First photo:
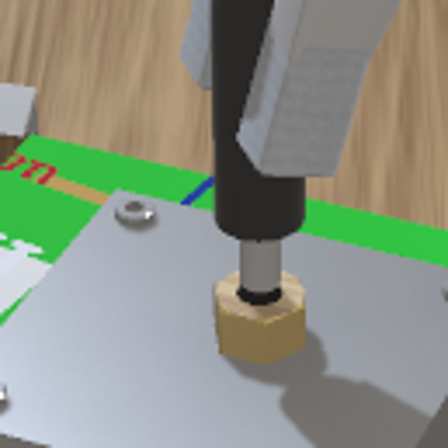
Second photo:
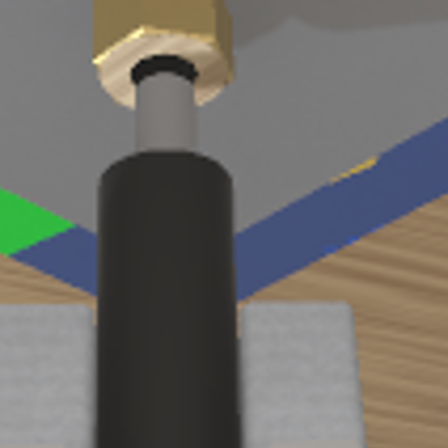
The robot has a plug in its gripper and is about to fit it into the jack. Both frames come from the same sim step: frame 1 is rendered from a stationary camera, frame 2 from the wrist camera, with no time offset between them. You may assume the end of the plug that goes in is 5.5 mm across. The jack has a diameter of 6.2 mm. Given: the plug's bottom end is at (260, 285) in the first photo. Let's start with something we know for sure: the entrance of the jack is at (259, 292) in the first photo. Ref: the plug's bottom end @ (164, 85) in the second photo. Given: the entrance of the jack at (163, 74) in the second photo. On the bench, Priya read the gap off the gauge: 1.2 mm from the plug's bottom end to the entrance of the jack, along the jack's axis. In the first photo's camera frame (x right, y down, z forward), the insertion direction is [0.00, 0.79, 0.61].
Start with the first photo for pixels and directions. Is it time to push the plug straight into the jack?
Yes. It's lined up and straight, so guide it straight in.
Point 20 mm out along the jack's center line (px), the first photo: (259, 165)
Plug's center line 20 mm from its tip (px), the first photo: (259, 157)
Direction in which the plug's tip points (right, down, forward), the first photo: [0.00, 0.79, 0.61]
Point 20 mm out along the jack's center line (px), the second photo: (165, 263)
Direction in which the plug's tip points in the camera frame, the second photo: [0.00, -0.89, 0.45]
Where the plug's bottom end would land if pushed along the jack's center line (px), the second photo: (164, 73)
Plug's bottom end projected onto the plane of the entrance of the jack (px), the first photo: (260, 293)
